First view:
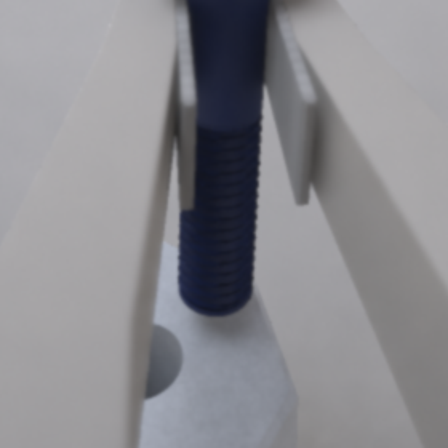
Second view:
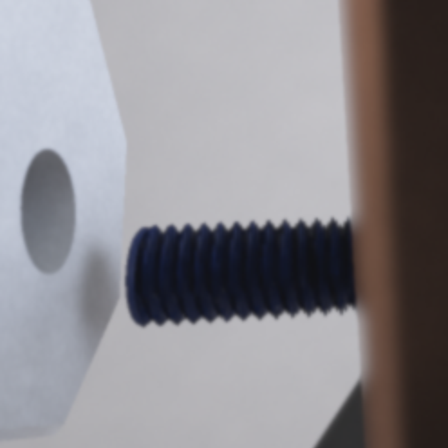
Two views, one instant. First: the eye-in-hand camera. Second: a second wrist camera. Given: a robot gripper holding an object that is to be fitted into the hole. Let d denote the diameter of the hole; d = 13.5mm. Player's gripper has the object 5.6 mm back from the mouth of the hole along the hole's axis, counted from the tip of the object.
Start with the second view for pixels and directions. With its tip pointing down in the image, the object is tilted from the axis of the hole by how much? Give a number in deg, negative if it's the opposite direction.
-2

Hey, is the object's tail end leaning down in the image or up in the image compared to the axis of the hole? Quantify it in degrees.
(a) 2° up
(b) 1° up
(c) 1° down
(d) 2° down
d

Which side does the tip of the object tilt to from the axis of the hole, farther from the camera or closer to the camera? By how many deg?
1° closer

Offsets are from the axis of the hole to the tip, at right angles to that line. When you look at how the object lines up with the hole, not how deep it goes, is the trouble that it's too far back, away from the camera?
Yes

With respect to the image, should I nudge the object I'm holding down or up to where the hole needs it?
up

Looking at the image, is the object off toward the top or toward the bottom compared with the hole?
It's off toward the bottom of the image.
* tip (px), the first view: (215, 288)
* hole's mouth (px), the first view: (137, 359)
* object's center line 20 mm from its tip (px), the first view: (219, 179)
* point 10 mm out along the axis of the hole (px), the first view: (134, 306)
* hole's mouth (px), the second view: (50, 211)
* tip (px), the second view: (140, 276)
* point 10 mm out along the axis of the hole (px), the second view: (144, 202)
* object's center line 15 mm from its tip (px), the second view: (268, 269)
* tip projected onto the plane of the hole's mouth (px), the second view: (91, 280)
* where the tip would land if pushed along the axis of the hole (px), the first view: (215, 317)
